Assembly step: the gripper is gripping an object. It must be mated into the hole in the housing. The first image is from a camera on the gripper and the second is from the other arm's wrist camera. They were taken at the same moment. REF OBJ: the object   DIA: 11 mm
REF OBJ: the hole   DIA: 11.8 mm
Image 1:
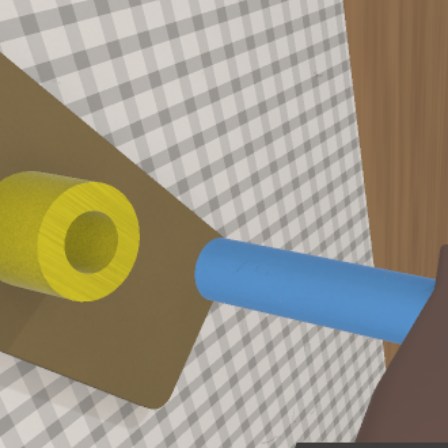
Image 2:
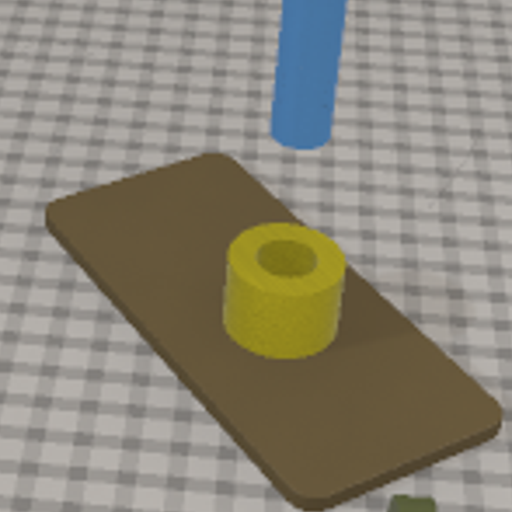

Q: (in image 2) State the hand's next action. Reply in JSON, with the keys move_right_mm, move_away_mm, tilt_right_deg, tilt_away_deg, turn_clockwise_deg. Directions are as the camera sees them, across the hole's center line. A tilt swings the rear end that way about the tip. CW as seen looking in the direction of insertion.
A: {"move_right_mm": 0.2, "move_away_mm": -0.1, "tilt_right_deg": 0, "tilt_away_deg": 0, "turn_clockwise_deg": 0}
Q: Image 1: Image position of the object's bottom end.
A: (217, 269)
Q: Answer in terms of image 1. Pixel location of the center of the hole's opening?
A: (92, 242)
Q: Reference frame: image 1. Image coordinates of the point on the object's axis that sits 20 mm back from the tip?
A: (316, 290)
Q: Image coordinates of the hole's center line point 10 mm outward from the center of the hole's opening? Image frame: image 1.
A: (134, 251)
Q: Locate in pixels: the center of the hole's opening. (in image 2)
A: (286, 258)
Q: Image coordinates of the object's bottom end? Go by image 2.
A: (300, 132)
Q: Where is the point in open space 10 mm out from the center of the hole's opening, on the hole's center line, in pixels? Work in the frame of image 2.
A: (291, 215)
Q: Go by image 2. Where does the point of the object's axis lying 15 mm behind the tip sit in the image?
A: (308, 61)
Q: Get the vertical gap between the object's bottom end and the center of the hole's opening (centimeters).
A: 2.85
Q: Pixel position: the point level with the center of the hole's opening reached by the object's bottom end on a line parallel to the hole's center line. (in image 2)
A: (286, 257)
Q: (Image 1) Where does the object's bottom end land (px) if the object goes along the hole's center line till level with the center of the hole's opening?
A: (93, 242)
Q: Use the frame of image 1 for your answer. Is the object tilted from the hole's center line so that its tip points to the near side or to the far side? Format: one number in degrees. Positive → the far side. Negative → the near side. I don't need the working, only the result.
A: 0
